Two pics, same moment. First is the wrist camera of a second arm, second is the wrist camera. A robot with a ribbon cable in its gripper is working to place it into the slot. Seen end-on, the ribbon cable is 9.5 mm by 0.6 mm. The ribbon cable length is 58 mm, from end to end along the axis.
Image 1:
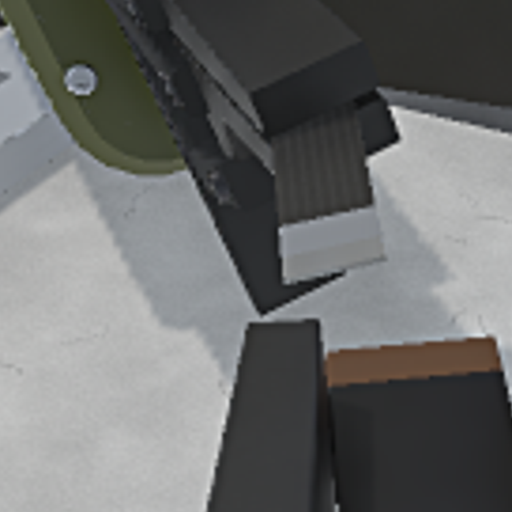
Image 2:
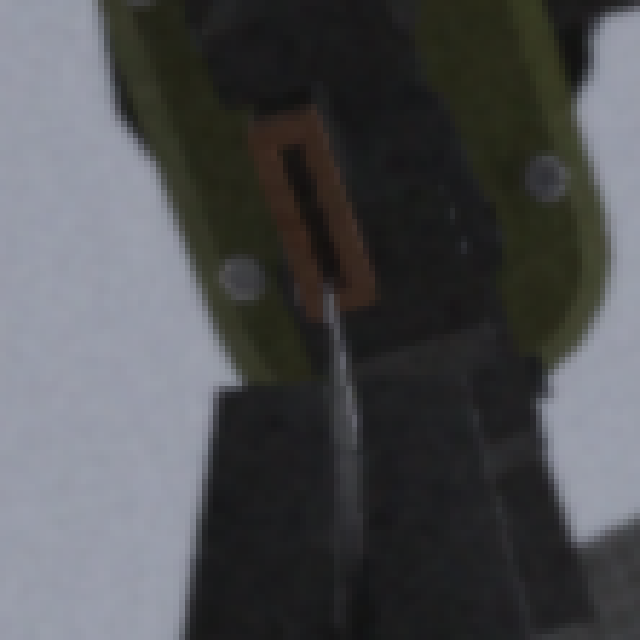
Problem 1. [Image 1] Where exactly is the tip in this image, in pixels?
(335, 270)
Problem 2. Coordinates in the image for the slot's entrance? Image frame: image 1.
(412, 369)
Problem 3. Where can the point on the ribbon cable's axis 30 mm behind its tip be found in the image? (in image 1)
(315, 132)
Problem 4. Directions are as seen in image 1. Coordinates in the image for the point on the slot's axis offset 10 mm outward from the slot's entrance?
(402, 306)
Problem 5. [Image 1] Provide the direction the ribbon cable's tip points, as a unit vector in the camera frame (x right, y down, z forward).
[0.18, 0.57, -0.80]
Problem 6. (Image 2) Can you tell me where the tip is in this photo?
(339, 353)
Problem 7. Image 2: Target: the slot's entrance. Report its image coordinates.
(312, 218)
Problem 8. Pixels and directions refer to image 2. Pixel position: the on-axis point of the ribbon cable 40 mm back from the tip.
(352, 576)
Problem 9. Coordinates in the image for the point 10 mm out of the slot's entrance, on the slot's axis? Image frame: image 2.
(313, 247)
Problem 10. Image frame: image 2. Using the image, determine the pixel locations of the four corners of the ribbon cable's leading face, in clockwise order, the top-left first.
(321, 282), (330, 280), (357, 422), (348, 424)
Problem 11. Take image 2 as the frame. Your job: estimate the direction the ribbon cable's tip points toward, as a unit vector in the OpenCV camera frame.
[-0.08, -0.34, 0.94]
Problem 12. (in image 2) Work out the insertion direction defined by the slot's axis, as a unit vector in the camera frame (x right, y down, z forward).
[-0.08, -0.32, 0.95]
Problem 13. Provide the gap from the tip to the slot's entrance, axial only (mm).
17.5 mm
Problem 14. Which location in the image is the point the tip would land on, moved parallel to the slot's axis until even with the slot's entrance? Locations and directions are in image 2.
(335, 293)
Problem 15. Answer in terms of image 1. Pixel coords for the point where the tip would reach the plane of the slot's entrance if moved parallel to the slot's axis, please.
(345, 377)
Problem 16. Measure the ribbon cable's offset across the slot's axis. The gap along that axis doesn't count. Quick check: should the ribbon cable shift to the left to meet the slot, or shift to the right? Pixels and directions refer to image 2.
It should shift to the left.
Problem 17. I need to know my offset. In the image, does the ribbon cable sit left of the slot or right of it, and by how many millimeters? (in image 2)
Right of it, 1.5 mm
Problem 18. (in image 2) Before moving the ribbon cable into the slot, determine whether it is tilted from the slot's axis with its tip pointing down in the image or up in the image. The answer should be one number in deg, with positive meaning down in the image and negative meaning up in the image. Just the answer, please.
-2
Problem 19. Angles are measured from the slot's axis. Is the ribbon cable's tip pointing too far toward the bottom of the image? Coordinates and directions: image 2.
No
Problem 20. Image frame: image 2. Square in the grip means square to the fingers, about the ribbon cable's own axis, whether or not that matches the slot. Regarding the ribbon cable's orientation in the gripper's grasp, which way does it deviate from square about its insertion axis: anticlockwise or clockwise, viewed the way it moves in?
Anticlockwise
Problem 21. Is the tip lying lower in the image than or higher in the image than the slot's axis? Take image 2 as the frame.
lower
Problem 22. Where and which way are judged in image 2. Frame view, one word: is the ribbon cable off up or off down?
down
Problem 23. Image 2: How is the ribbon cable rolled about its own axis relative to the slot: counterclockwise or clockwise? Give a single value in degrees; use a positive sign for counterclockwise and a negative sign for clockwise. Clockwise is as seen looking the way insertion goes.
-8
